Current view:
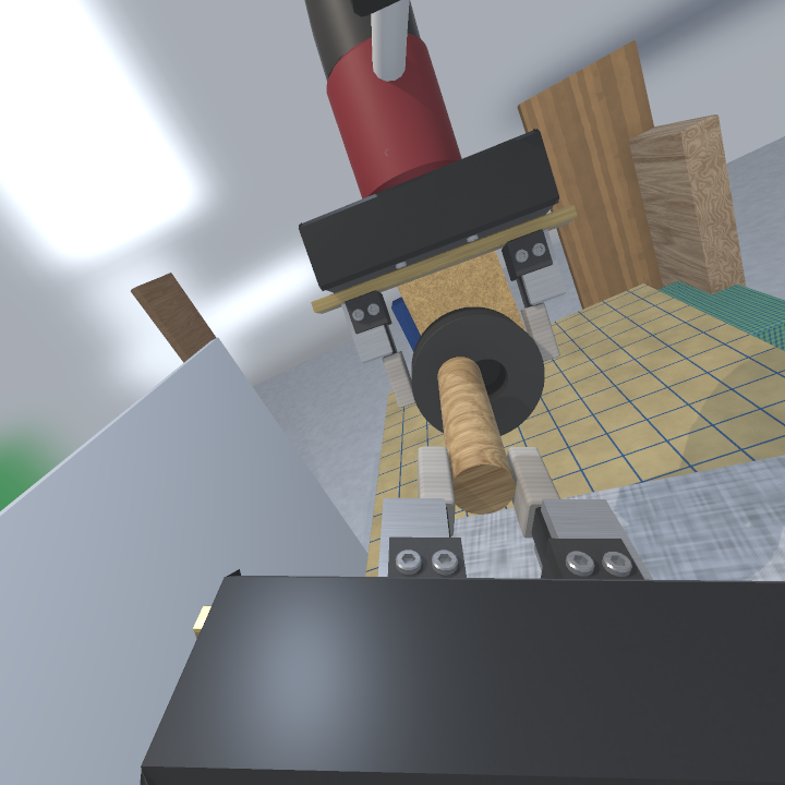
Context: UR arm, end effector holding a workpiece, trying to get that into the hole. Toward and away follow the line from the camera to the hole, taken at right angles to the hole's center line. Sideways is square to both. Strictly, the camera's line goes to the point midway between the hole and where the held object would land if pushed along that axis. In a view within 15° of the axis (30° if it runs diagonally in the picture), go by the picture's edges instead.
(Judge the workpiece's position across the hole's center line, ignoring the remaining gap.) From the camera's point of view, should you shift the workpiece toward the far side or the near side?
The far side

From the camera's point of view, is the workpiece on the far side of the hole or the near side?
The near side

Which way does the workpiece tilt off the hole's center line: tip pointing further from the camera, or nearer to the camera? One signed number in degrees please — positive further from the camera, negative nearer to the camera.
-8

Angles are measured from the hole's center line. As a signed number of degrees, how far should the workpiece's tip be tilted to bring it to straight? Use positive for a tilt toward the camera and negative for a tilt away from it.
-8°

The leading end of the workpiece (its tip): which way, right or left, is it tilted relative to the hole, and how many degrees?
Right, 3°

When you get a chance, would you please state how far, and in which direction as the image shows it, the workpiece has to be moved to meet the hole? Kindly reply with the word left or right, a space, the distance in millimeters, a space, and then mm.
right 11.0 mm

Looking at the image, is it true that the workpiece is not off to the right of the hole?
Yes
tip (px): (459, 376)
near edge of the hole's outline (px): (478, 360)
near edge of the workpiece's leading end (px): (451, 358)
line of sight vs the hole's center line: 20°
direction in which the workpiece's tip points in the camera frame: [0.04, -0.47, 0.88]
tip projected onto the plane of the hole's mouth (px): (457, 370)
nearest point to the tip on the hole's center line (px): (489, 385)
